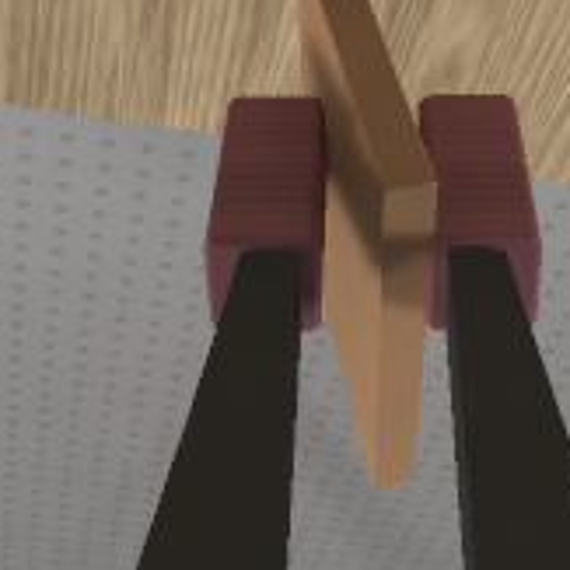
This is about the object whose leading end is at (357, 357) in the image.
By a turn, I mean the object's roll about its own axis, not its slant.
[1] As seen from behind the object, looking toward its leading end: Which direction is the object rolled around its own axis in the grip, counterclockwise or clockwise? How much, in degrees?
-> Counterclockwise, 14°
